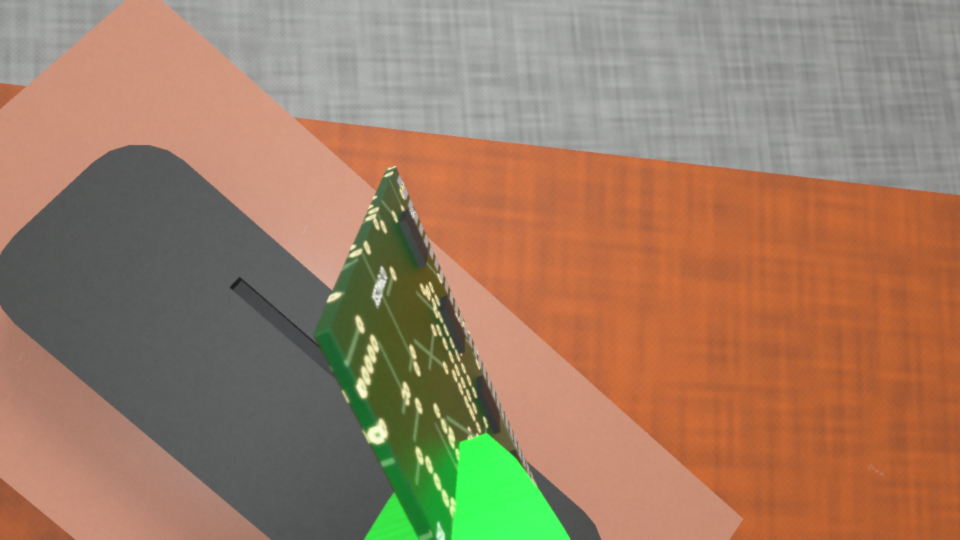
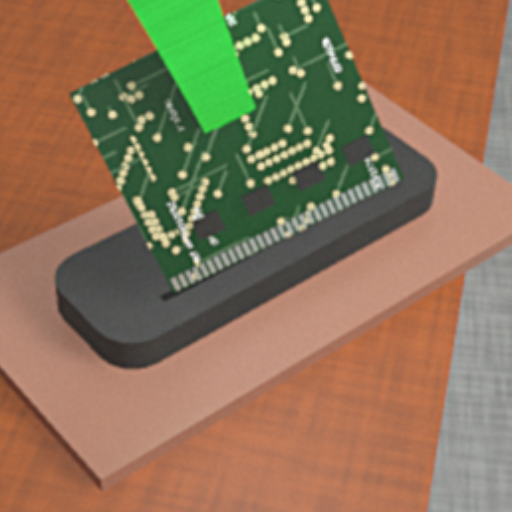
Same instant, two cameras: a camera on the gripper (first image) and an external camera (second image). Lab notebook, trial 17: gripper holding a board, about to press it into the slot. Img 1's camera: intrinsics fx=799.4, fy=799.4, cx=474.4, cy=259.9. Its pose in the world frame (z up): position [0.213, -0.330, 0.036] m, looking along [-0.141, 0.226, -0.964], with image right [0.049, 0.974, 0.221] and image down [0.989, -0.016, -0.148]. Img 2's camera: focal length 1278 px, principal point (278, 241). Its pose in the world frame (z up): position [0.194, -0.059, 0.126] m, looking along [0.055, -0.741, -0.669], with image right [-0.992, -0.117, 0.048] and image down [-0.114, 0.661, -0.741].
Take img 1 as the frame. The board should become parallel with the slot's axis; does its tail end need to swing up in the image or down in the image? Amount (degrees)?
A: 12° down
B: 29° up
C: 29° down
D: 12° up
B
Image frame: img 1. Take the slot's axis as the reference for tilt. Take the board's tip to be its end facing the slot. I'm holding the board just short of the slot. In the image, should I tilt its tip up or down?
Down
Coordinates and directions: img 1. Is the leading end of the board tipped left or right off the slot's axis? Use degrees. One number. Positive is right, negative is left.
11
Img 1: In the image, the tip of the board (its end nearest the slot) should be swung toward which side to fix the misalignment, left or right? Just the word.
left
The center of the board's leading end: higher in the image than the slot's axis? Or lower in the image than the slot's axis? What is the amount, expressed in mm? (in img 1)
9.1 mm higher
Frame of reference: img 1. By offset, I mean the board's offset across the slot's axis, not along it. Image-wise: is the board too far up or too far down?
Too far up
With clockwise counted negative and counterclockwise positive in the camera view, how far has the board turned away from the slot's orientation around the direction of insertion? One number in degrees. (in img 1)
-25°
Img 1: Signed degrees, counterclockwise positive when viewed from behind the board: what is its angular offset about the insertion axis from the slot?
-25
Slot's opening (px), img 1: (376, 405)
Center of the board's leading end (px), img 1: (472, 350)
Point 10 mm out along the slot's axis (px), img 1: (383, 407)
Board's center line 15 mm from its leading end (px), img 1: (472, 397)
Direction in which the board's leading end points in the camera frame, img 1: [0.00, -0.34, 0.94]
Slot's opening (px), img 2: (260, 246)
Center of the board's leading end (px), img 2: (288, 235)
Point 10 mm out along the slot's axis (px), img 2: (261, 219)
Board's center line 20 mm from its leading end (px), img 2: (257, 168)
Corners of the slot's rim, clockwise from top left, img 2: (159, 295), (346, 197), (352, 202), (165, 301)
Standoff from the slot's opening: 17.9 mm
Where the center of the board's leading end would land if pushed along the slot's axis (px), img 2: (285, 285)
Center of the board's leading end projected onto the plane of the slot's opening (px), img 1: (451, 354)
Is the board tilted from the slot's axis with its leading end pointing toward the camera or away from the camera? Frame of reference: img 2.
Toward
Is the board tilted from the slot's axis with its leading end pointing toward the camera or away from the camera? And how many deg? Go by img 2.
17° toward
